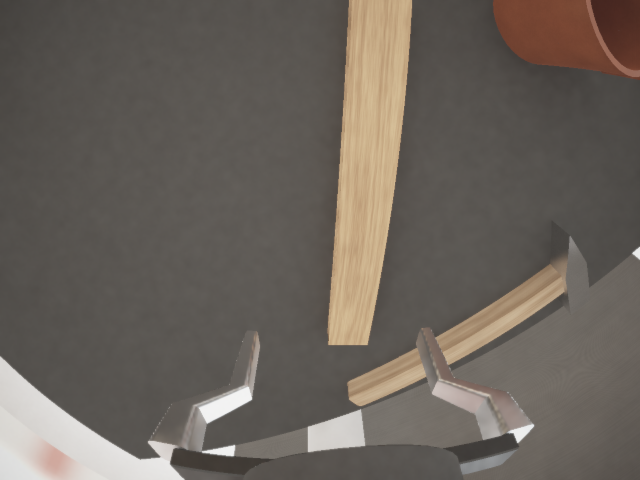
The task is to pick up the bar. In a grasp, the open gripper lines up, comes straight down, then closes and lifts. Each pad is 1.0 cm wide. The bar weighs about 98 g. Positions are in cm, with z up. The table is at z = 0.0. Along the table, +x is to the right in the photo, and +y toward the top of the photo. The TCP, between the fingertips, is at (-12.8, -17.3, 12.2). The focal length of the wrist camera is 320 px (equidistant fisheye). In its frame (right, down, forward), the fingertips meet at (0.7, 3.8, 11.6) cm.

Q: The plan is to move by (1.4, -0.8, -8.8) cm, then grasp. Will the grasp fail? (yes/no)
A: yes

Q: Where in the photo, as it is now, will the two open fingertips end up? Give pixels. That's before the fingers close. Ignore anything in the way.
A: (302, 242) and (399, 242)

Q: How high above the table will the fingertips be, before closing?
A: 3.4 cm

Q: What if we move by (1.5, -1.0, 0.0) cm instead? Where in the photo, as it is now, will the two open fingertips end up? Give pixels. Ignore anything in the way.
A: (298, 357) and (445, 350)

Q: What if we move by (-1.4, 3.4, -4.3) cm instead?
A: (232, 210) and (372, 210)

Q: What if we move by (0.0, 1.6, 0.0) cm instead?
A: (253, 307) and (426, 305)

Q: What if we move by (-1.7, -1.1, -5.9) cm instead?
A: (245, 274) and (357, 274)

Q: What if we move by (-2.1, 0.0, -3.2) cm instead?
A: (224, 288) and (356, 289)

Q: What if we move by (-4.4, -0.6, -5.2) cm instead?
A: (193, 273) and (306, 275)

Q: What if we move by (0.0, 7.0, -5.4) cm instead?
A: (263, 123) and (405, 125)
